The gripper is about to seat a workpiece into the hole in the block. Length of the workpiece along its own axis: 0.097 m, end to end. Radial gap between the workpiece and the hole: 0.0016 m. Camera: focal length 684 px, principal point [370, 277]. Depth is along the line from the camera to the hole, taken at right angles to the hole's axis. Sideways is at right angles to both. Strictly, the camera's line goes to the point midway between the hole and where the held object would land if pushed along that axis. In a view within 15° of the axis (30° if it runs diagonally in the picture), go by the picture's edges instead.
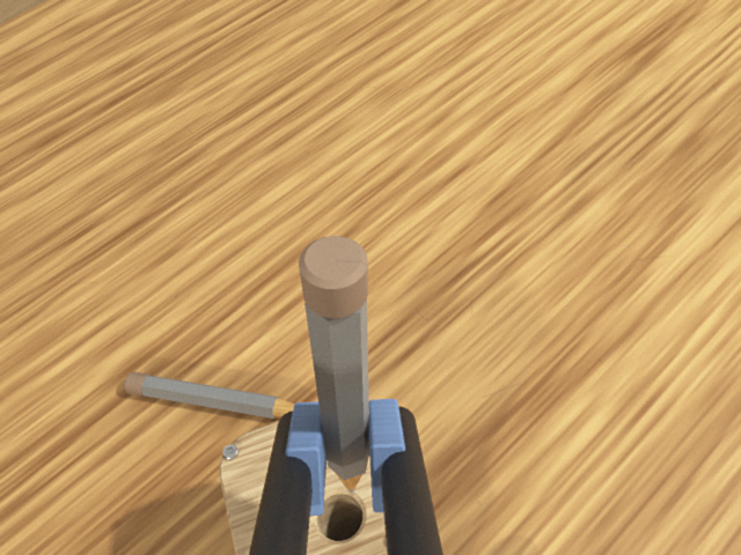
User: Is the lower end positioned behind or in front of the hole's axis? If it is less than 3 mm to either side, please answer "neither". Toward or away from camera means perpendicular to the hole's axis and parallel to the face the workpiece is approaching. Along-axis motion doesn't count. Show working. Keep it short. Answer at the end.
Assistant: Lower end at [351, 491], hole at [339, 515]
Gap along the axis ≈ 26.2 mm
Pushed straight in, it lands at [364, 521]
Its miss has a component of 17.2 px toward the viewer
Scale that way ≈ 3.31 px/mm
Offset = 17.2 / 3.31 = 5.2 mm
So: in front
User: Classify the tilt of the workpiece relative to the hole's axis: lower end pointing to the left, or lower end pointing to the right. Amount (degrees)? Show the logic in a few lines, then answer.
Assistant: Lower end at [351, 491]
50 mm back along its center line: [344, 402]
If it were straight, that would be at [315, 409]
The difference has a component of 29.0 px to the right
At about 4.84 px/mm, that's 29.0 / 4.84 = 6.0 mm
Its top leans asin(6.0 / 50) = 7° that way, so its lower end points to the left
So: left, 7 degrees
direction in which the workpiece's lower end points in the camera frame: [0.01, 0.62, 0.79]
